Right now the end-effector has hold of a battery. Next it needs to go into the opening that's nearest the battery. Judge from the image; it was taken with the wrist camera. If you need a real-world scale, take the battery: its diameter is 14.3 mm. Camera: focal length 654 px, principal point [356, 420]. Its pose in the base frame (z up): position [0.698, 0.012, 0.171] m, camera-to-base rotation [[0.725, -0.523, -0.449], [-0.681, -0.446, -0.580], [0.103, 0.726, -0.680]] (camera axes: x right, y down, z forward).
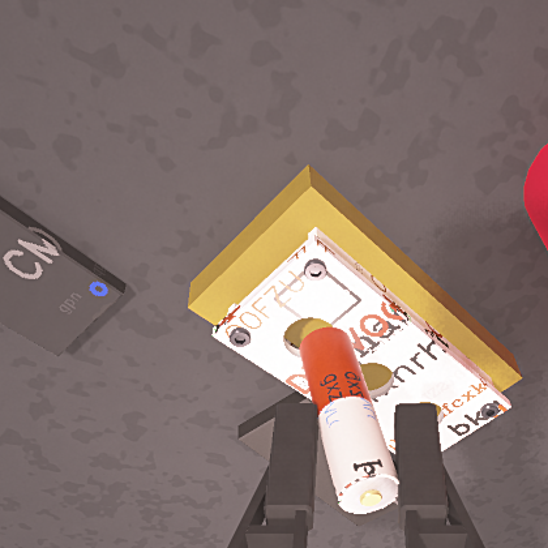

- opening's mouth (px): [310, 338]
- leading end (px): [325, 346]
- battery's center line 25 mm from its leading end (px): [345, 413]
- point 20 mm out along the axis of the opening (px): [314, 387]
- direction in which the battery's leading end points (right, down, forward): [-0.23, -0.73, 0.65]
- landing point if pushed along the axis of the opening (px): [322, 323]
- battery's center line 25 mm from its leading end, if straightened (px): [332, 413]
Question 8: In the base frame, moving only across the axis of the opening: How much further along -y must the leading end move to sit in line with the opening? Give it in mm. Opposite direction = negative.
1.4
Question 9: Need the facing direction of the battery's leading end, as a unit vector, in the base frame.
[-0.08, 0.10, -0.99]
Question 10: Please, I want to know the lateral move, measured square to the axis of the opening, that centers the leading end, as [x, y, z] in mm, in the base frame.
[-6.4, -1.4, 0.0]
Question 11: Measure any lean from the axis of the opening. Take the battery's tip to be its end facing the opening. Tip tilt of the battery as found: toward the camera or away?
As found, the tip is tilted 2° toward the camera.
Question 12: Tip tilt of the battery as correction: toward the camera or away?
As correction, the tip should be tilted 2° away from the camera.
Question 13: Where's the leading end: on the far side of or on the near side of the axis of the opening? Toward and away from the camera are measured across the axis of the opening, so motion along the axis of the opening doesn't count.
near side
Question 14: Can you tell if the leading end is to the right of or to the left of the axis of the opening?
right
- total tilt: 7 degrees
